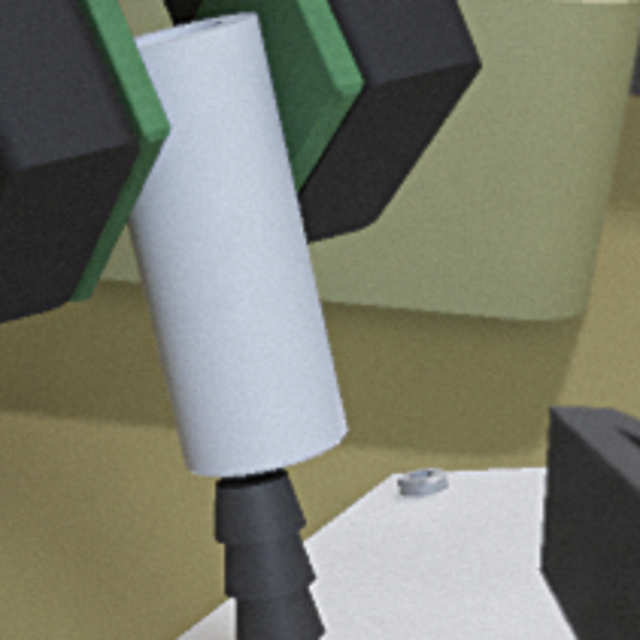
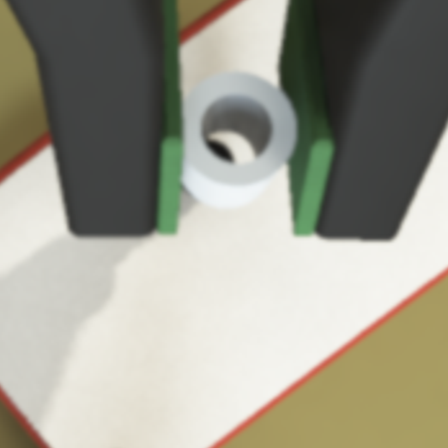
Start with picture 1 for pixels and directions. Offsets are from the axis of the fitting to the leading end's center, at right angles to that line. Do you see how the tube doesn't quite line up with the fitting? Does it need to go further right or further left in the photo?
It needs to go further left.
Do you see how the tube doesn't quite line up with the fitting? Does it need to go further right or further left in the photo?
It needs to go further left.
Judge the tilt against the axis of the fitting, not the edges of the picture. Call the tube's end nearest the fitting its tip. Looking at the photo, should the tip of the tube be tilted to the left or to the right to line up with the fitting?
To the left.
